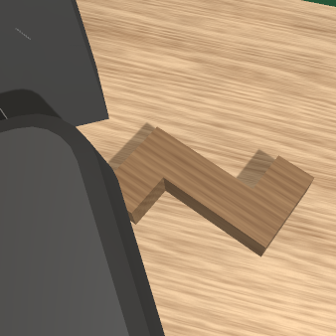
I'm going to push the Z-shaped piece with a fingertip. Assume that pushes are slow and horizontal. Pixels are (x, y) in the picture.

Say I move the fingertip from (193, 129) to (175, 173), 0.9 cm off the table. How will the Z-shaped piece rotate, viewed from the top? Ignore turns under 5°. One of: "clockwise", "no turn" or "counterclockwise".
counterclockwise
